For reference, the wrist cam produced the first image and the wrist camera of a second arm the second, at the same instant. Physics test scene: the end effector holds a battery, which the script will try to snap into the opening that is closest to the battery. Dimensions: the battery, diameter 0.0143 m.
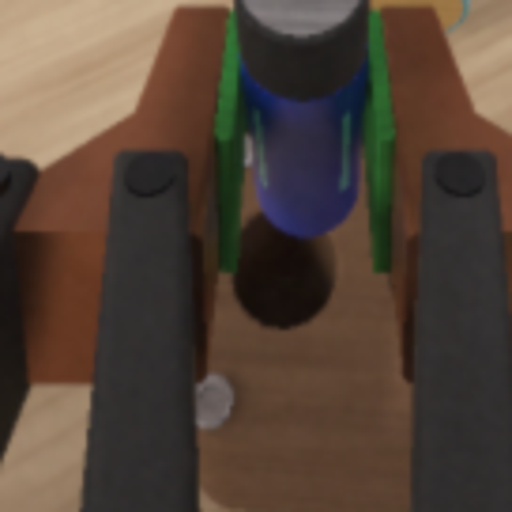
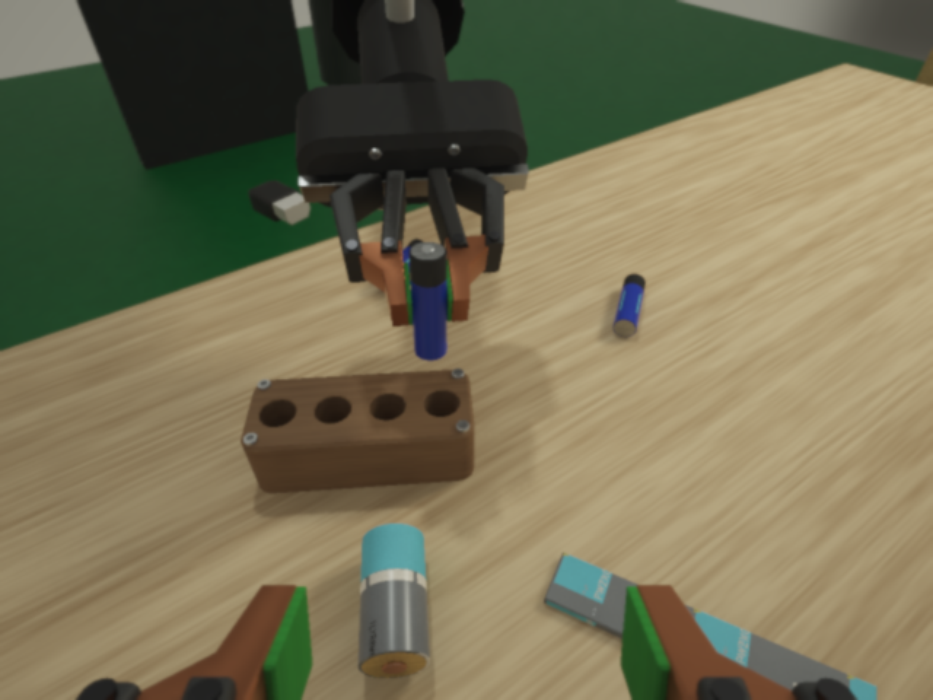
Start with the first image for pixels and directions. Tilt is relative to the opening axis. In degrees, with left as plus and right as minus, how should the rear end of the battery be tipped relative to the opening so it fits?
-2°
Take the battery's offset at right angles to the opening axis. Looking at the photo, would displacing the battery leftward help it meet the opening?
Yes
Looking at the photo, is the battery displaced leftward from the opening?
No
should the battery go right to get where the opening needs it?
no
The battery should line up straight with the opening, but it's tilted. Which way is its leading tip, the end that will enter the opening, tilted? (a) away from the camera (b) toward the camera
a
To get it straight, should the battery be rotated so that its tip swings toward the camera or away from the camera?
Toward the camera
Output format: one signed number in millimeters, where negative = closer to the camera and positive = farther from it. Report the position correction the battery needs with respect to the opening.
1
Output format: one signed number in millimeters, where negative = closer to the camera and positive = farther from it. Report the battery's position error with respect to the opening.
-1
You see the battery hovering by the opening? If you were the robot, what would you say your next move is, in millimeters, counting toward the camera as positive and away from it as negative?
-1 mm
